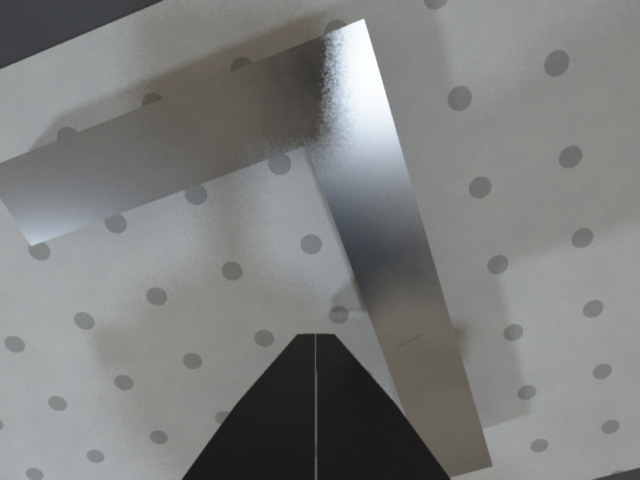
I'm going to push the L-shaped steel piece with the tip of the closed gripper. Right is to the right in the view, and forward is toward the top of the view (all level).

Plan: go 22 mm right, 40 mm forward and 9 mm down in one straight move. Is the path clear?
No
